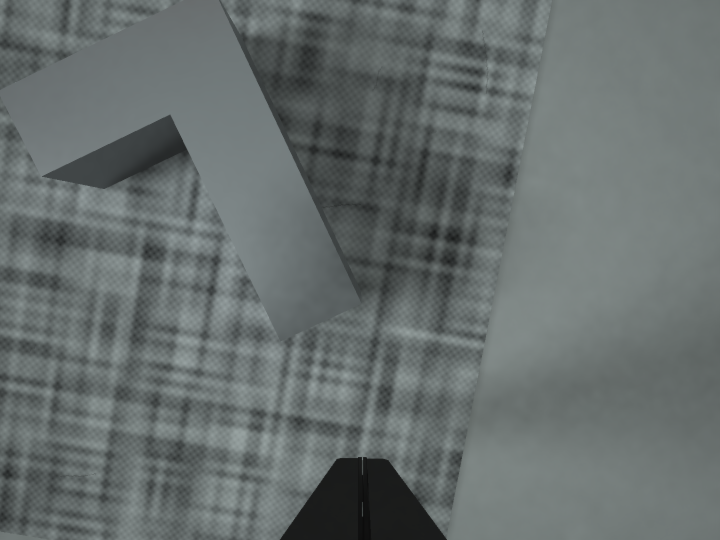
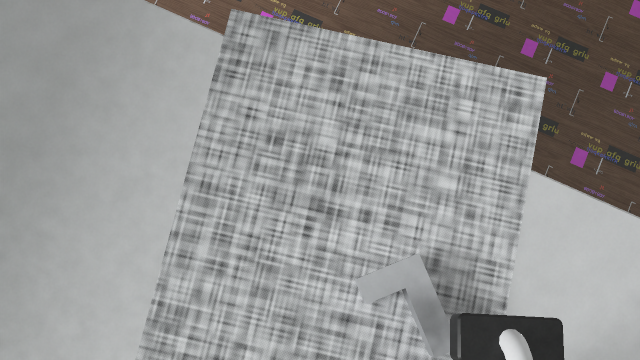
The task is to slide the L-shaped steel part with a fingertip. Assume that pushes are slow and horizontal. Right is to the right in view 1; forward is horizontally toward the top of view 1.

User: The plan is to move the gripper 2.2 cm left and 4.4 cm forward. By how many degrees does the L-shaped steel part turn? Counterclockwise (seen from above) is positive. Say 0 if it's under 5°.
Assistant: 0
